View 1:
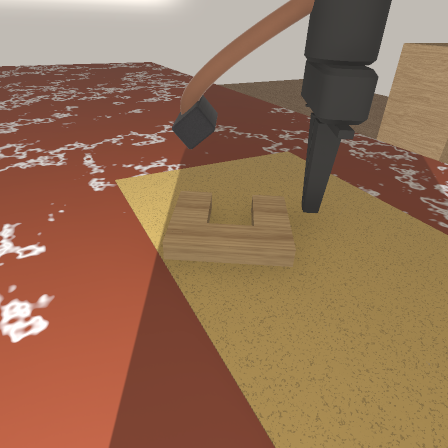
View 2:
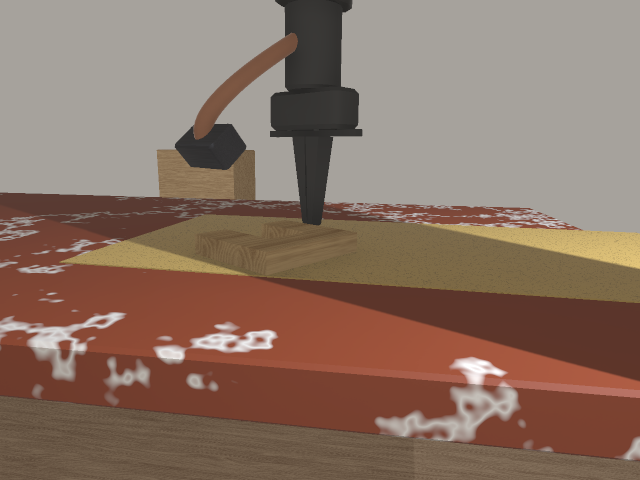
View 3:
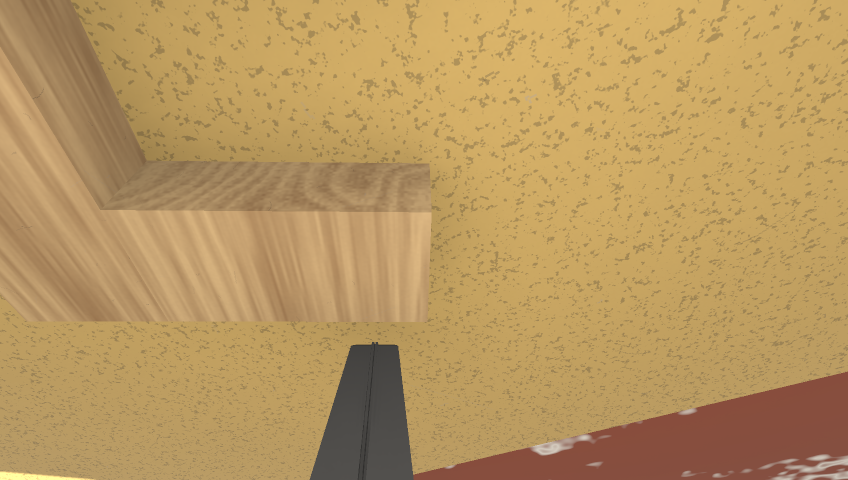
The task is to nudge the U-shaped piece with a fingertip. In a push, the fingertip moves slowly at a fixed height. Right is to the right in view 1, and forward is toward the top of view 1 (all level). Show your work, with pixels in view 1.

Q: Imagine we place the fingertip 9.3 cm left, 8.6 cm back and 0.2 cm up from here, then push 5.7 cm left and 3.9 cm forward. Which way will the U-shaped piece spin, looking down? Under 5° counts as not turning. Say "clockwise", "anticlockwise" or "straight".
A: Center of mass: [230, 227]
Path: [203, 264] to [134, 231]
Looking along the push, its line passes 5.6 cm left of the center of mass.
Pushing on the left turns it clockwise.
Answer: clockwise
